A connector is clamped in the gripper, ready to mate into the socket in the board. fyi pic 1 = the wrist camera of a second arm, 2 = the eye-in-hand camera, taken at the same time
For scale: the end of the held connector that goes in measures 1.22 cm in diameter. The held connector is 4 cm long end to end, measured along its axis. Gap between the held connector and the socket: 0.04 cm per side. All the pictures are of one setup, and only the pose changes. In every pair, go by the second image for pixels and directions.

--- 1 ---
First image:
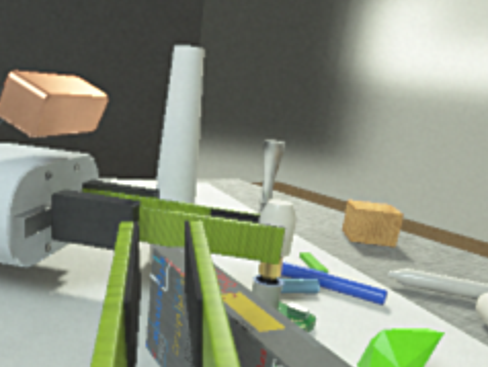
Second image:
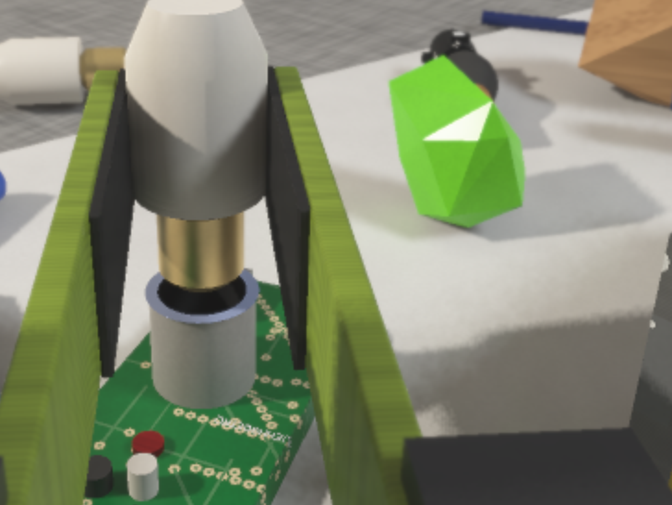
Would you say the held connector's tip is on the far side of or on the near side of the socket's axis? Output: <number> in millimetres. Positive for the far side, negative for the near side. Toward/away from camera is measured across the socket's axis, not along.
0
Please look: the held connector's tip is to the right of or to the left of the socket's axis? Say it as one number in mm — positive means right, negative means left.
0
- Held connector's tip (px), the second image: (201, 275)
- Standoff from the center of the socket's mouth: 2 mm

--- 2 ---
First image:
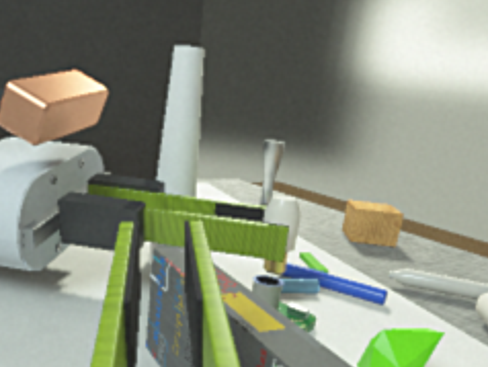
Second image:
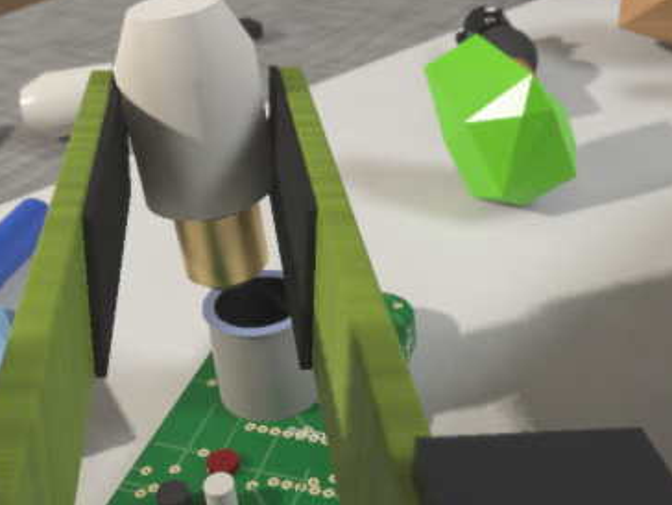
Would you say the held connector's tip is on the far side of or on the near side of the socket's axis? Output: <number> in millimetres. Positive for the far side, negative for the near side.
2
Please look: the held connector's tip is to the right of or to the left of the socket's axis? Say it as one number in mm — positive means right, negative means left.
-3
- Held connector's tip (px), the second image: (229, 273)
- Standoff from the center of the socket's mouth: 4 mm
